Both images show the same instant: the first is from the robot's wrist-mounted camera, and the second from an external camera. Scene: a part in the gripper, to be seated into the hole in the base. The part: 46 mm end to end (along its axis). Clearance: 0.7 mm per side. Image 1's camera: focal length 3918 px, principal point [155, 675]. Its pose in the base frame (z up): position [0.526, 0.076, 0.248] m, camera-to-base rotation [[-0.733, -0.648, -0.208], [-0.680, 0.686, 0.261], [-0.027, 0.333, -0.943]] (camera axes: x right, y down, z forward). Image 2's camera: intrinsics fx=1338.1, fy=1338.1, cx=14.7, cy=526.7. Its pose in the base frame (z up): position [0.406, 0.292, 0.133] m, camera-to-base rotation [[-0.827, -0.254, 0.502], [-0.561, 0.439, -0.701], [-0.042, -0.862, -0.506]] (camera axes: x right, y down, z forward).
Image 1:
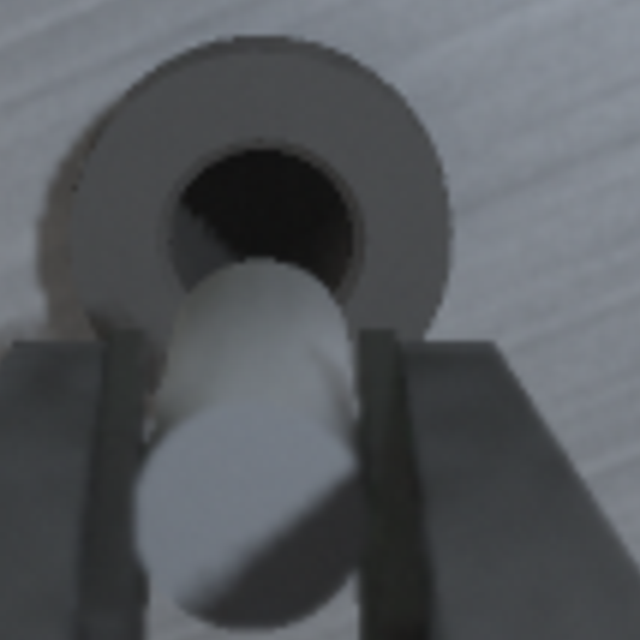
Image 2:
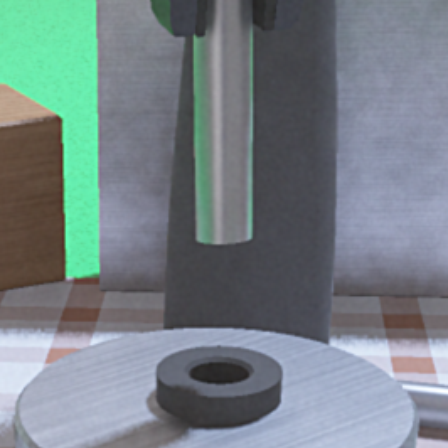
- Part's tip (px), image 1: [259, 348]
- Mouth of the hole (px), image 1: [261, 243]
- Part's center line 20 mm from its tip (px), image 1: [256, 410]
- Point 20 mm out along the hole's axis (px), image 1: [260, 337]
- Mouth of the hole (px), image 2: [219, 370]
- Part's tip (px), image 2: [223, 238]
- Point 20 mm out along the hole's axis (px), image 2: [223, 250]
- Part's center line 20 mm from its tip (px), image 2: [223, 102]
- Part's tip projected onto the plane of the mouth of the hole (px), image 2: [218, 370]
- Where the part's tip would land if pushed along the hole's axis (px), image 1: [260, 243]
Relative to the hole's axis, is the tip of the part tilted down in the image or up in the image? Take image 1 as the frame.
Down
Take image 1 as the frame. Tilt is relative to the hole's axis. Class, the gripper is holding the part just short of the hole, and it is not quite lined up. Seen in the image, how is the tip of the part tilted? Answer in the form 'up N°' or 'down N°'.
down 7°
